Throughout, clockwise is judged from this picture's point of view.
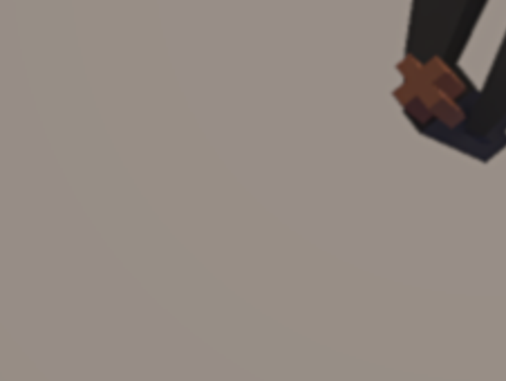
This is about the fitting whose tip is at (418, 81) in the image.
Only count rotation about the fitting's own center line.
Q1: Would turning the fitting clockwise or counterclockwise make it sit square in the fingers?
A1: Counterclockwise
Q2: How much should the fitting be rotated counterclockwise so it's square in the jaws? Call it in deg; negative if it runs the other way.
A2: 27.3
